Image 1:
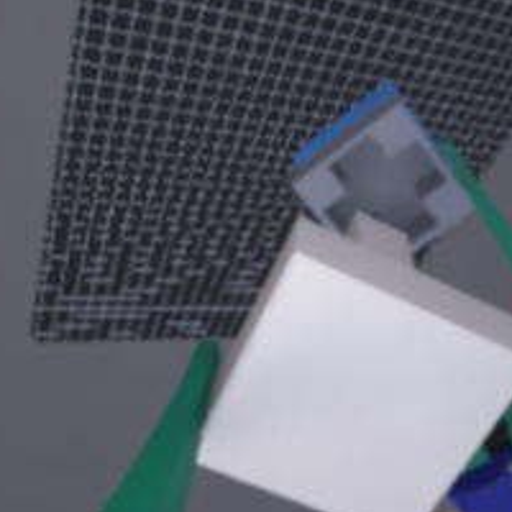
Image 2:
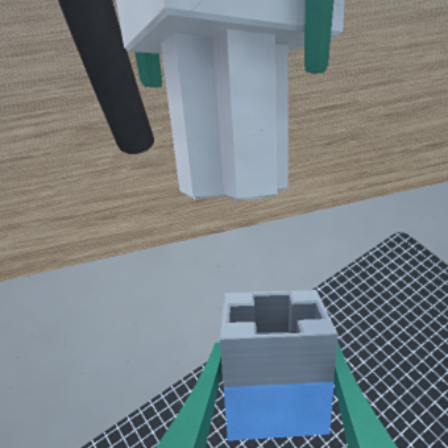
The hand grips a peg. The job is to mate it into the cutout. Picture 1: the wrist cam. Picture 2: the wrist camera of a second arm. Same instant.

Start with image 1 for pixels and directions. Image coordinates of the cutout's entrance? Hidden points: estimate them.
(384, 197)
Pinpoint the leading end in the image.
(350, 277)
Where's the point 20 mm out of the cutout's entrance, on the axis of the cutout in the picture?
(388, 216)
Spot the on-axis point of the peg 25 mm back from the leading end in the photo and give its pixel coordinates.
(352, 320)
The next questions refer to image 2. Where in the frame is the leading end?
(234, 191)
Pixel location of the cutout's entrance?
(274, 310)
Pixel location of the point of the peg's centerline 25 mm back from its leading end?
(229, 114)
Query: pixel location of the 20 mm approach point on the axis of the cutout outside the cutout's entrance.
(274, 266)
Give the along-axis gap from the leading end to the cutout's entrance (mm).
49
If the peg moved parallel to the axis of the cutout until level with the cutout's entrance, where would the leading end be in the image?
(240, 310)
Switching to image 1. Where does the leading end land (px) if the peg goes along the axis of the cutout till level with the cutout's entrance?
(347, 220)
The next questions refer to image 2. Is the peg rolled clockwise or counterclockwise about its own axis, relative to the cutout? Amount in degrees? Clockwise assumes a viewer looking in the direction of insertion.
25.2° counterclockwise
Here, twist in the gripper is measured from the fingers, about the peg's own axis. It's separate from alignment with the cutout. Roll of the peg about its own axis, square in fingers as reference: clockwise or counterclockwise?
Clockwise
